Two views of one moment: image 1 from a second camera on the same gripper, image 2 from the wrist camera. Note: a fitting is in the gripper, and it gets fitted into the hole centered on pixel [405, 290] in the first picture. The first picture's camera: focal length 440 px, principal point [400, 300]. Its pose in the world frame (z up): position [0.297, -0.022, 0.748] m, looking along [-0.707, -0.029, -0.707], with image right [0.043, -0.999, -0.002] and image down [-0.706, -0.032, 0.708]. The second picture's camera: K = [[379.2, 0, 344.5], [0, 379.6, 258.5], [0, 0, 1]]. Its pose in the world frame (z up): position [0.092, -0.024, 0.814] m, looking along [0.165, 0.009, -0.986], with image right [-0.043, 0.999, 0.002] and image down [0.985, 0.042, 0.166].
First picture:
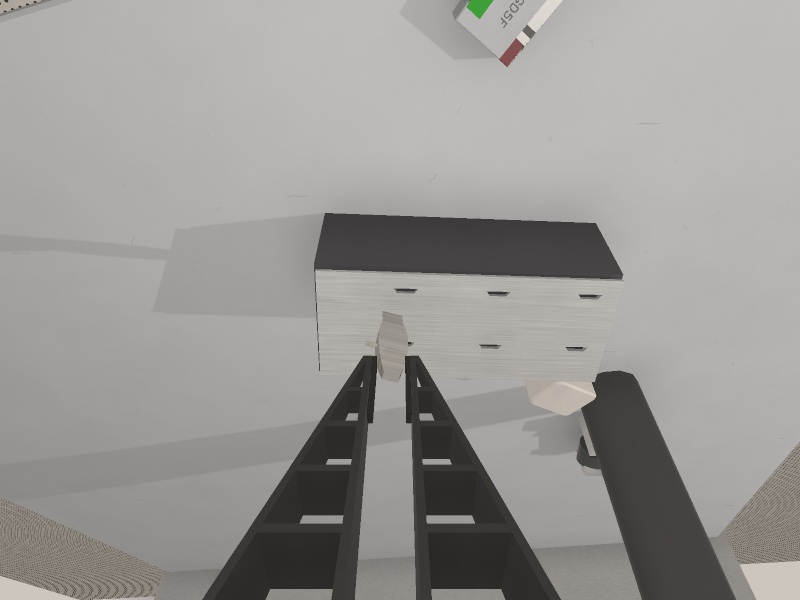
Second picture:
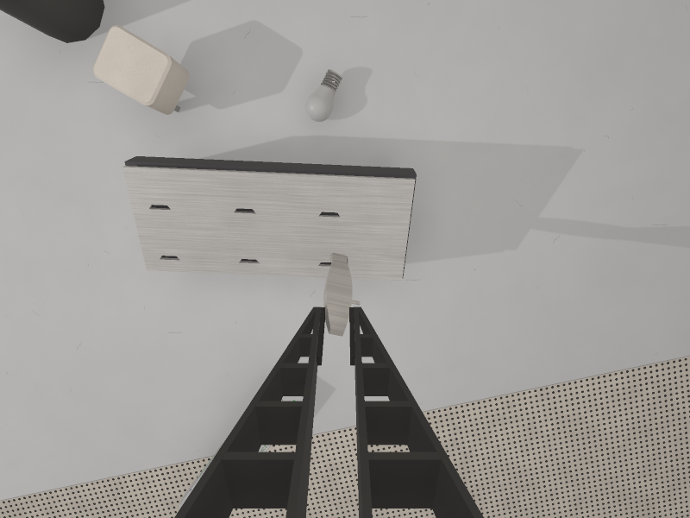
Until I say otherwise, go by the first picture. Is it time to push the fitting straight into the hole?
No. Swing the fitting's tail end 6.3° away from the camera, pivoting on its leading end. Roll it 13.0° counterclockwise, as seen from its tail end. Shift the fitting 7.4 mm right and 10.3 mm towards the camera. Then push it straight in.
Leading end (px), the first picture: [392, 314]
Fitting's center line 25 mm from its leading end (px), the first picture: [391, 334]
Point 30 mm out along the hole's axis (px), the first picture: [407, 318]
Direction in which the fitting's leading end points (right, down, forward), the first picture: [-0.01, -0.35, 0.94]
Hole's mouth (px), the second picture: [328, 264]
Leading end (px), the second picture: [339, 255]
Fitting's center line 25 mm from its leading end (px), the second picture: [338, 280]
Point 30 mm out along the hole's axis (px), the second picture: [325, 290]
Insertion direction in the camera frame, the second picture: [0.01, -0.47, 0.88]
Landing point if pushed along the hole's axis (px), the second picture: [339, 249]
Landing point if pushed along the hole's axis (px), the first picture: [392, 308]
